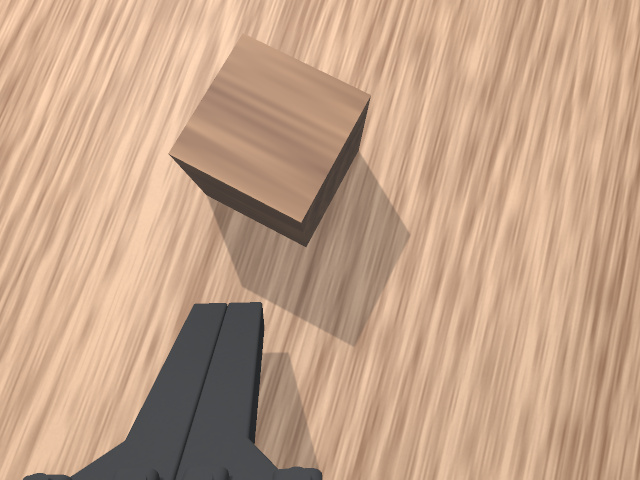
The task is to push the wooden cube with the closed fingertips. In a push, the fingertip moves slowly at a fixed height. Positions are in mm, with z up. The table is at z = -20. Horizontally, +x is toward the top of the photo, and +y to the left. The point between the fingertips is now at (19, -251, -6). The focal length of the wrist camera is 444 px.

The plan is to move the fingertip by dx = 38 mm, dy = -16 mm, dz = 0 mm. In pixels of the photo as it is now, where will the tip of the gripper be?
(289, 179)

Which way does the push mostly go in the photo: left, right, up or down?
up

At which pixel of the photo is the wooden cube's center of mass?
(277, 151)

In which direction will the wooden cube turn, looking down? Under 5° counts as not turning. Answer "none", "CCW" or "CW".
CCW
